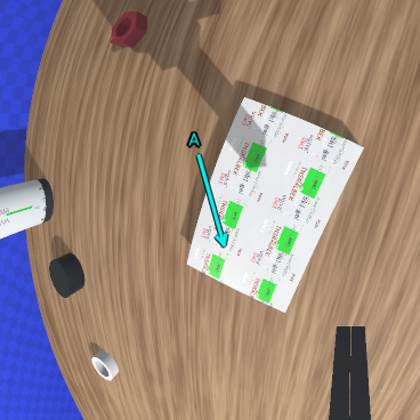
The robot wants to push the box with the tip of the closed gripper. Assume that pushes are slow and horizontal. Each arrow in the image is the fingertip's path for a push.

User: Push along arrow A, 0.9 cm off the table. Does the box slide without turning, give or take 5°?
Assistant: No

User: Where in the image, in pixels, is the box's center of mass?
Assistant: (266, 207)

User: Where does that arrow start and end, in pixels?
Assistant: From (198, 155) to (223, 244)
